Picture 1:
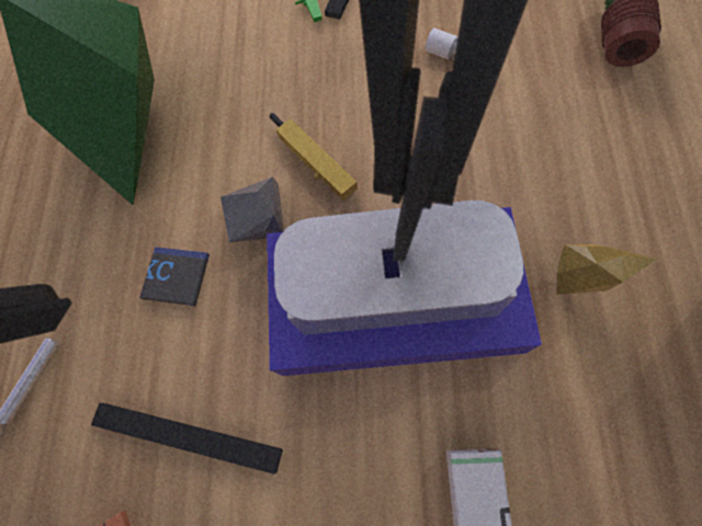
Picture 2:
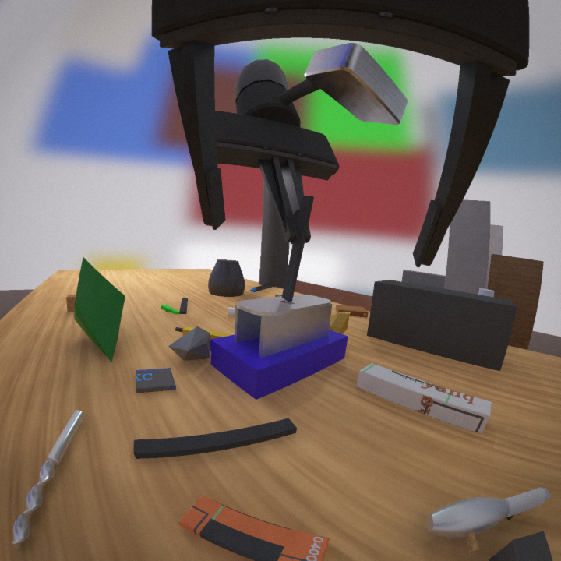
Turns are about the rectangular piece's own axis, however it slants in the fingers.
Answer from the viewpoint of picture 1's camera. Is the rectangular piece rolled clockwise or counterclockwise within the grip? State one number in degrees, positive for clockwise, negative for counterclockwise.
-8
